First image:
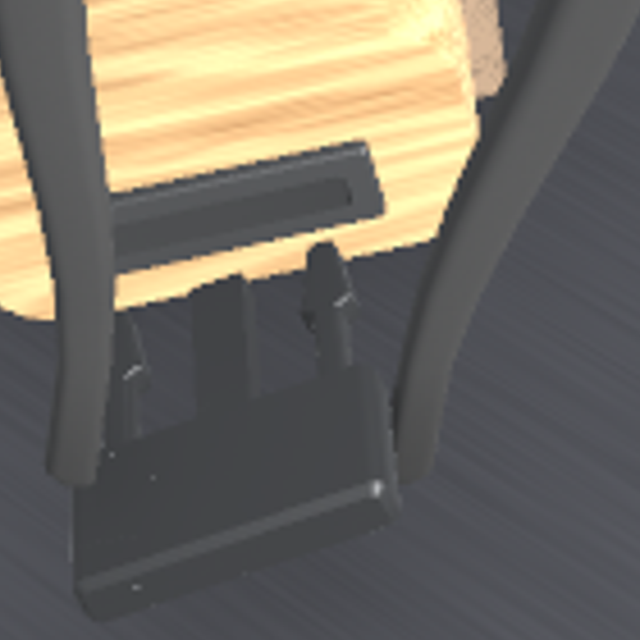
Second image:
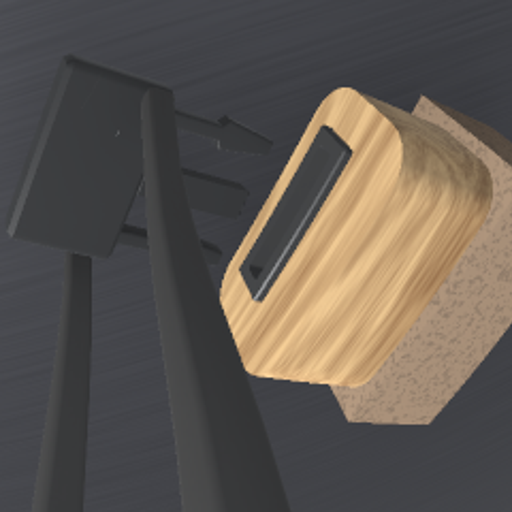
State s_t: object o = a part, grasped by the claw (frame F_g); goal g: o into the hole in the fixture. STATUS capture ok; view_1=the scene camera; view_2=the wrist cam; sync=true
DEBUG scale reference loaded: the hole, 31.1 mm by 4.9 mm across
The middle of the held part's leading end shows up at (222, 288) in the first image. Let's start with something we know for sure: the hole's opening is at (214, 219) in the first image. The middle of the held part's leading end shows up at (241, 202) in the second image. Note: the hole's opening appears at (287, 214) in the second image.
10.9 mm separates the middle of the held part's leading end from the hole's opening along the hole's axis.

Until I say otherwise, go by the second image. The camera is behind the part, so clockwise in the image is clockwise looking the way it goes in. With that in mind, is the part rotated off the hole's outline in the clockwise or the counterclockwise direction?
It's rotated off in the counterclockwise direction.
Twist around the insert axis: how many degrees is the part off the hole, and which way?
8°, counterclockwise
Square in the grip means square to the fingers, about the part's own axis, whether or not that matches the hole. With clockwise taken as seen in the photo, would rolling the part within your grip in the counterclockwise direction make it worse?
Yes
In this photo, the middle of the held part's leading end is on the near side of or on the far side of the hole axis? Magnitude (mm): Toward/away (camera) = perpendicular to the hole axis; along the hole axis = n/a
0.7 mm to the far side
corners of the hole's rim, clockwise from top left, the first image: (72, 234), (344, 175), (354, 205), (84, 264)
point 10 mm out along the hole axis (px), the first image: (217, 280)
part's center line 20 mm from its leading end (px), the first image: (229, 412)
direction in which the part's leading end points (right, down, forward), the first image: [-0.24, -0.57, 0.79]
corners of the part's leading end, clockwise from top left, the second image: (264, 135), (273, 142), (217, 266), (210, 256)
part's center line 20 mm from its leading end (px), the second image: (149, 178)
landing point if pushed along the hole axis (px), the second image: (285, 214)
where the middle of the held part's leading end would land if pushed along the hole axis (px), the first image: (219, 222)
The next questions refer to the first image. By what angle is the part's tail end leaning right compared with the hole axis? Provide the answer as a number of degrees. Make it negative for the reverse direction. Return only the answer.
0
